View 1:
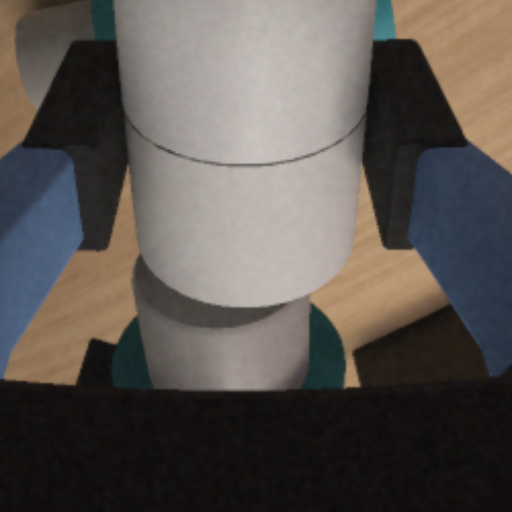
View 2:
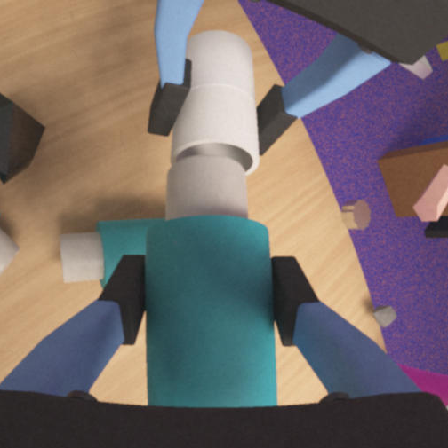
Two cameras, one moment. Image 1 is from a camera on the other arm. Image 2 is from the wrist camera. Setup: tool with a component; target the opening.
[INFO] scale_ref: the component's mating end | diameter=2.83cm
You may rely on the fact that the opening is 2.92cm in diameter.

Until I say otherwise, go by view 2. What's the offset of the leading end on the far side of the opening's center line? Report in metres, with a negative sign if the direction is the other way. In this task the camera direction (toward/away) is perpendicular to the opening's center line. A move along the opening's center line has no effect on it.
-0.0033
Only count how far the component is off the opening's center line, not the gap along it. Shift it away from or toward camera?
Away
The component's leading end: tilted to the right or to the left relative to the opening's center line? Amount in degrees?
Left, 2°
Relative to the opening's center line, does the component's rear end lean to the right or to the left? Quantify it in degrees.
Right, 2°
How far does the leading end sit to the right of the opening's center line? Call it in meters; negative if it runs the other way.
-0.0031
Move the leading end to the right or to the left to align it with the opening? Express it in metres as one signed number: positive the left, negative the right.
-0.0031
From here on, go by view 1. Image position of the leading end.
(220, 265)
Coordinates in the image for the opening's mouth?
(245, 228)
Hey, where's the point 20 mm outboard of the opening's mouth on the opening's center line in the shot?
(246, 314)
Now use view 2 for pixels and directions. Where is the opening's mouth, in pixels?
(214, 162)
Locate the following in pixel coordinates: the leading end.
(206, 173)
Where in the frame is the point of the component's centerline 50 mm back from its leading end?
(209, 314)
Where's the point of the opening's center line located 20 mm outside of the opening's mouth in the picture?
(214, 212)
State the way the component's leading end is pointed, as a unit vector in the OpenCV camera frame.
[-0.03, -0.96, 0.27]
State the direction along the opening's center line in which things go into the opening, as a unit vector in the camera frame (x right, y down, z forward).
[0.00, -0.96, 0.27]
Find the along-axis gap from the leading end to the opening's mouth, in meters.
0.0061 m
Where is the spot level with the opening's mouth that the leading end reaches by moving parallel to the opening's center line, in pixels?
(206, 158)
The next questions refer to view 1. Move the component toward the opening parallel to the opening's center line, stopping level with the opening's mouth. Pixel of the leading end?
(219, 237)
